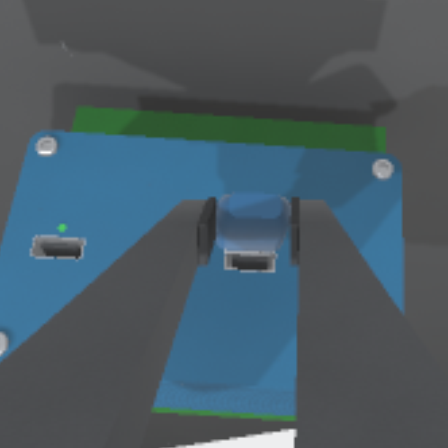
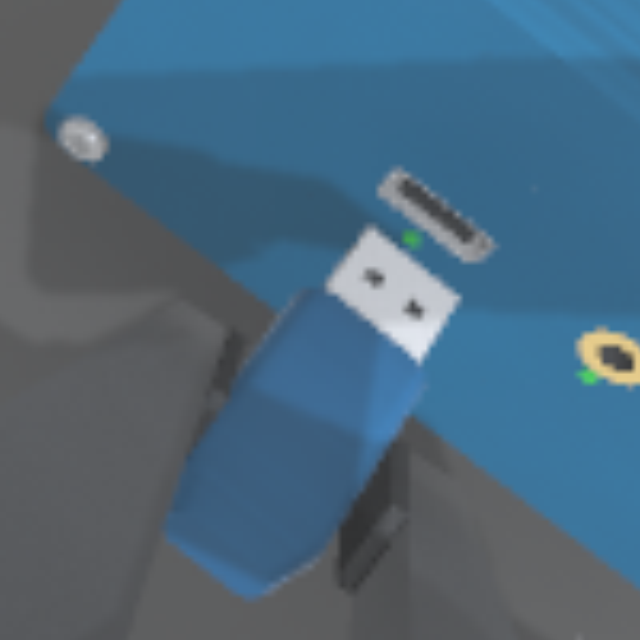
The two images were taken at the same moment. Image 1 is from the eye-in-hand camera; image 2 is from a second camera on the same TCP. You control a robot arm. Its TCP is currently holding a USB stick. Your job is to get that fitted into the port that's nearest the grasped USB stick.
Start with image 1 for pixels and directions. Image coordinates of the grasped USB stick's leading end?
(247,245)
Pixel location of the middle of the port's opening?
(250,260)
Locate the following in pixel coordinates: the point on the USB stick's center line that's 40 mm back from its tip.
(254,208)
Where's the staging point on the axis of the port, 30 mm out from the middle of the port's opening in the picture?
(247,213)
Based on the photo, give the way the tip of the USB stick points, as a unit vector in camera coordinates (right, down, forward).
[-0.10, 0.37, 0.92]
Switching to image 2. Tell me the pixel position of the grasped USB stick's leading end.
(405,272)
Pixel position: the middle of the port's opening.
(435,217)
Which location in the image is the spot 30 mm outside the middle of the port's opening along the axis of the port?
(306,430)
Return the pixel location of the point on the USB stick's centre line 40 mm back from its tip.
(227,537)
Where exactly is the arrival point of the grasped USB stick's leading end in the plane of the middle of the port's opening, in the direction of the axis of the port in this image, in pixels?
(434,224)
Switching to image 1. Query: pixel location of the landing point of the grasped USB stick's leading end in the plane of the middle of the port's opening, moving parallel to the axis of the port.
(248,256)
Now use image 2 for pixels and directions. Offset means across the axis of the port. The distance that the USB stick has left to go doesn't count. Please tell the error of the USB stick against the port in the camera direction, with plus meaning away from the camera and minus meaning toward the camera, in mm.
+1.2 mm
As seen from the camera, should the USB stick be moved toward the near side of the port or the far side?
near
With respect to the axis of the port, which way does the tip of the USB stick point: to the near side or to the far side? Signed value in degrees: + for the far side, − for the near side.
+11
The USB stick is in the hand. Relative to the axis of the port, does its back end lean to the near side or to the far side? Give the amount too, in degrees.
Near side, 11 degrees
